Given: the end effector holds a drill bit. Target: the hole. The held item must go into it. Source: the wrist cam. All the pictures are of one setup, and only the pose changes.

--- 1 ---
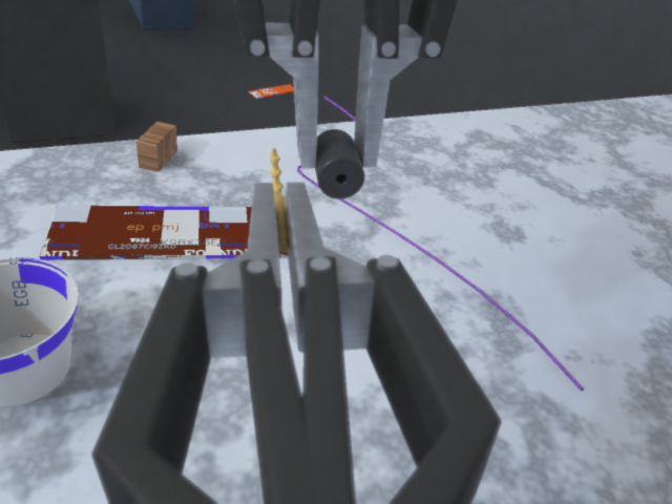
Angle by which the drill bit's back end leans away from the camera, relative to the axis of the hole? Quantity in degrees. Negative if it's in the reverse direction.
0.2
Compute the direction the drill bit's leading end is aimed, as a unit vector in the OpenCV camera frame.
[-0.12, -0.61, 0.79]
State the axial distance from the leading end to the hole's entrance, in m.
0.0002 m

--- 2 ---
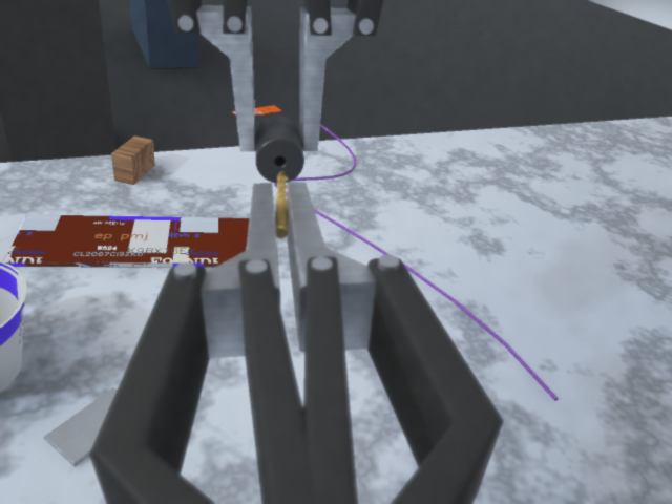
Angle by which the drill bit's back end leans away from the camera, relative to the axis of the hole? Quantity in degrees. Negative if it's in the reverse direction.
-9.7
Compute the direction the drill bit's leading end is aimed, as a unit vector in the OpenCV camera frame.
[-0.07, -0.40, 0.91]
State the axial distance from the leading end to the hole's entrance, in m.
0.0033 m

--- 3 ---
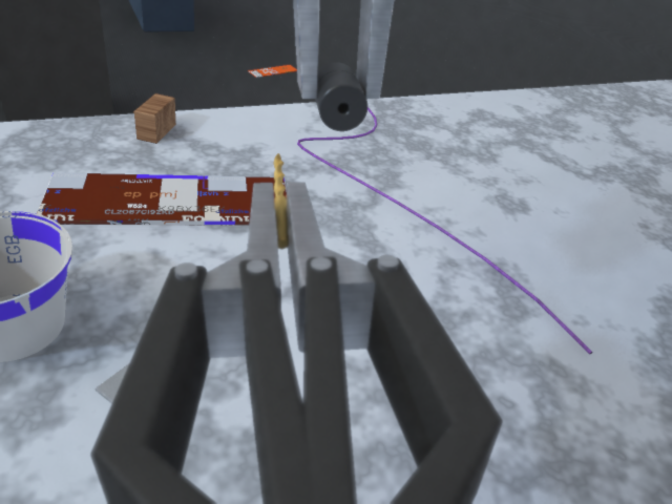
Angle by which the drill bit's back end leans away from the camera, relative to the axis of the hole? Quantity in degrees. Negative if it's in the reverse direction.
-2.7
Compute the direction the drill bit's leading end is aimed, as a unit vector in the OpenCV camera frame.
[-0.09, -0.56, 0.82]
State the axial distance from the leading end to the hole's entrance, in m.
0.0086 m

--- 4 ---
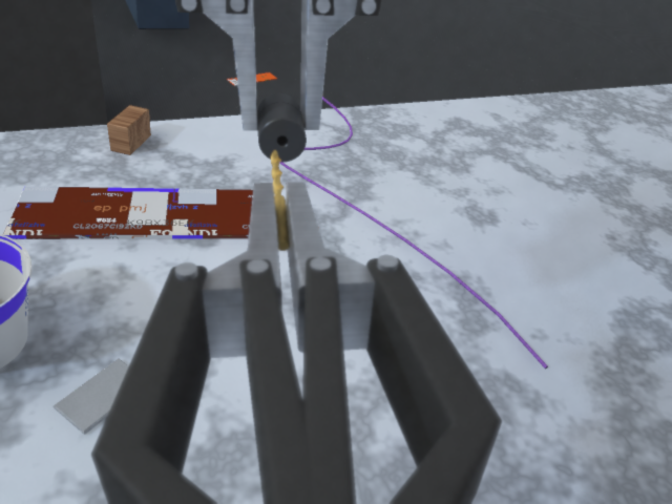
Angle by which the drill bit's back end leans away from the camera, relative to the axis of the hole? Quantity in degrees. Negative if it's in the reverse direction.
-1.0
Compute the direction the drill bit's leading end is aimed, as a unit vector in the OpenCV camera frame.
[-0.12, -0.59, 0.80]
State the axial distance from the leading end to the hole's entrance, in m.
0.0095 m

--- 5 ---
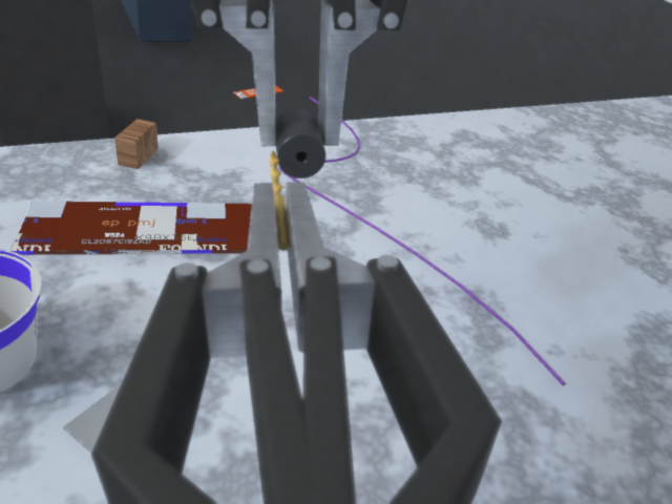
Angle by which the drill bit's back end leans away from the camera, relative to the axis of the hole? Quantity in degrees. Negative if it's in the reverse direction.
-0.1
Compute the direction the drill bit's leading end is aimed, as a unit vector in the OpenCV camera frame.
[-0.13, -0.58, 0.80]
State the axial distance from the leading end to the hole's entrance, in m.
0.0018 m

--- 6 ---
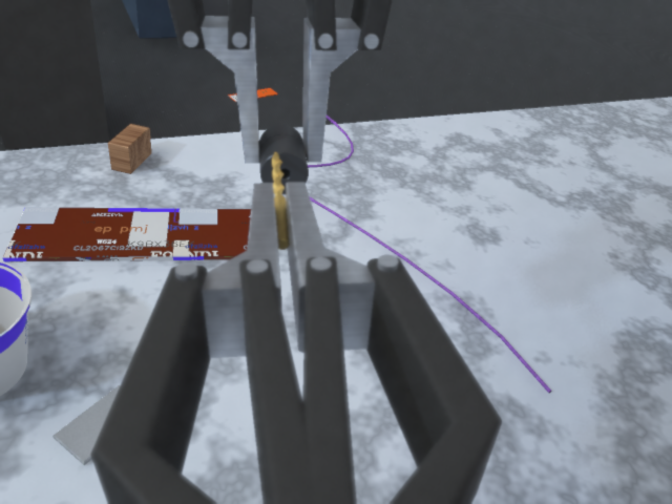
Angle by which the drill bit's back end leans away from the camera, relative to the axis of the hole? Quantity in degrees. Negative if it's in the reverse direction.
-1.6
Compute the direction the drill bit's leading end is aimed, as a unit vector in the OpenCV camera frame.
[-0.11, -0.57, 0.81]
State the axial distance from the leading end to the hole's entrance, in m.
0.0012 m

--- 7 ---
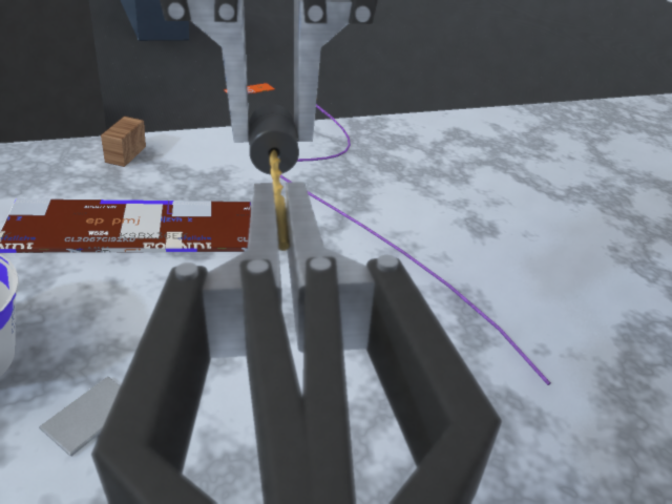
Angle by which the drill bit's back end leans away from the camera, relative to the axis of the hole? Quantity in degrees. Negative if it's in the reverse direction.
0.0
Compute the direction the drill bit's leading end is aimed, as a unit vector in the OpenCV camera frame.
[-0.12, -0.59, 0.80]
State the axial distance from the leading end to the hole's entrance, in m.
0.0012 m

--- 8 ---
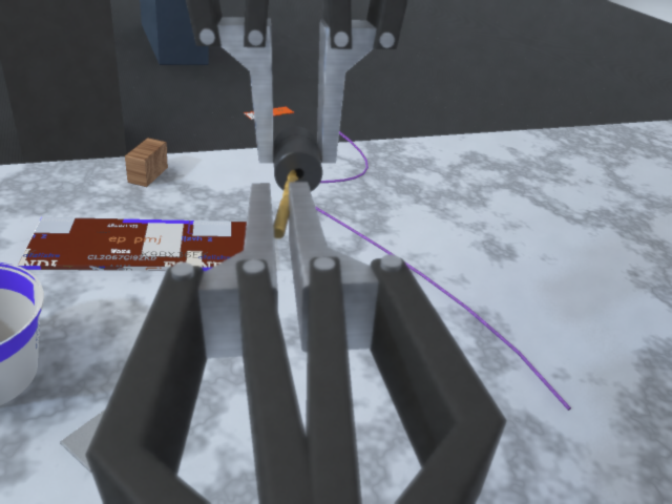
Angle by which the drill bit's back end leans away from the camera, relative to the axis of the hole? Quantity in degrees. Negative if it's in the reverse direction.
-10.1
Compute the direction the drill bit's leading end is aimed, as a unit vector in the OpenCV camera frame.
[0.02, -0.41, 0.91]
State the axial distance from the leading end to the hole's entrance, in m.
0.0005 m
